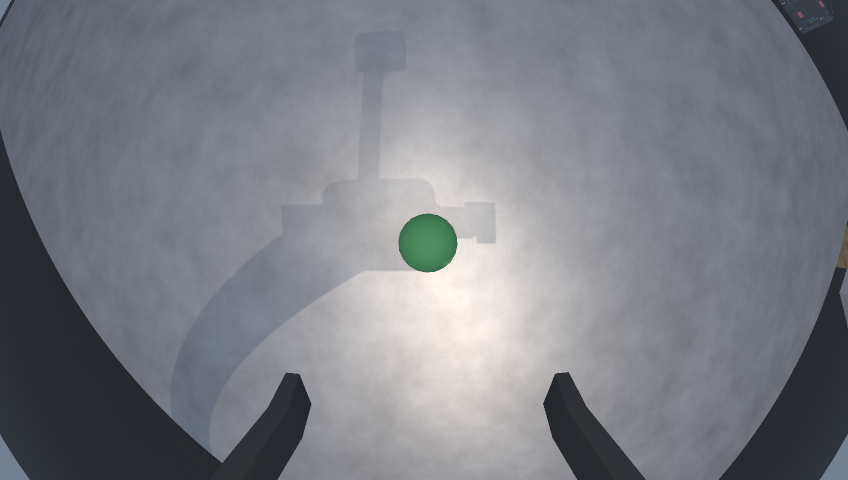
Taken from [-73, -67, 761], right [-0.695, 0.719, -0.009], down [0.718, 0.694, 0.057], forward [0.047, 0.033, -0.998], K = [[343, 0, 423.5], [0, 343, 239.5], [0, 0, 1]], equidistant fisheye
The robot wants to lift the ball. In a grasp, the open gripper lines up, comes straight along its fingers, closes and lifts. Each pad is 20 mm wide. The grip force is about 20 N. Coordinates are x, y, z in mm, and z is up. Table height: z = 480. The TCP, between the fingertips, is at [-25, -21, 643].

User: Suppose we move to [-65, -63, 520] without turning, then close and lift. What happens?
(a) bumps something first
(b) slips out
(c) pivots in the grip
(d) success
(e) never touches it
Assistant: b

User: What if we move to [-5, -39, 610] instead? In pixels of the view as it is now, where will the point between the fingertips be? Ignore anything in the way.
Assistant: [370, 366]

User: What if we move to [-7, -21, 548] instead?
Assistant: [407, 343]

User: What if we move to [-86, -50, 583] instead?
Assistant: [469, 225]

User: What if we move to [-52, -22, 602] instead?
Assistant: [464, 317]
